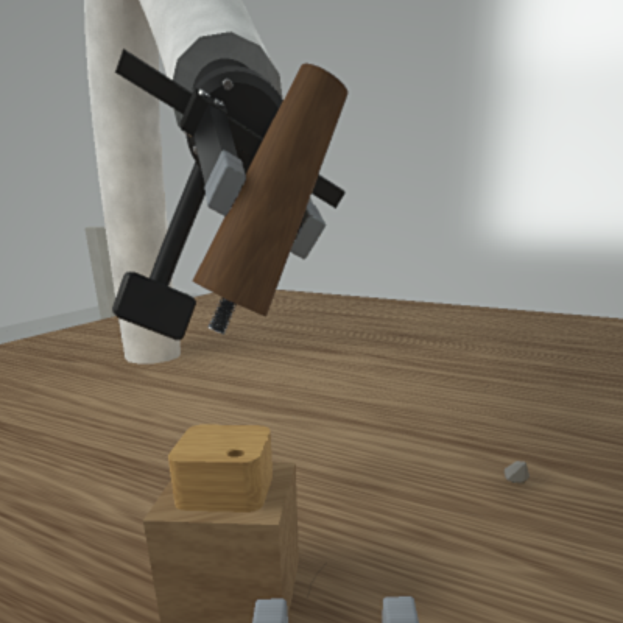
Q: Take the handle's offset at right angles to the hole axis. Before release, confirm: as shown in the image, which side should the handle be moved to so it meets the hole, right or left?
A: Right
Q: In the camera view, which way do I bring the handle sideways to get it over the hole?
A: To the right
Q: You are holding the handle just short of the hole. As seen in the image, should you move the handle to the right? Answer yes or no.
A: Yes
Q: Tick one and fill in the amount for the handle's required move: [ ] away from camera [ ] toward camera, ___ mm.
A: Away from camera, 21 mm
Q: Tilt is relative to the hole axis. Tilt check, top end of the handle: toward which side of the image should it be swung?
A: Left
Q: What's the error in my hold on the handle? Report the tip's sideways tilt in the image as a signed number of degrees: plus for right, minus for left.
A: -28°
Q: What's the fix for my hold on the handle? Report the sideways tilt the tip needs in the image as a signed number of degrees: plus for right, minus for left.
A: 28°
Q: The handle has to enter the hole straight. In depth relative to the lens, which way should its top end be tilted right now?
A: Toward the lens
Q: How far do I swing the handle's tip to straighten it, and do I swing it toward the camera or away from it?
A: 7°, away from the camera
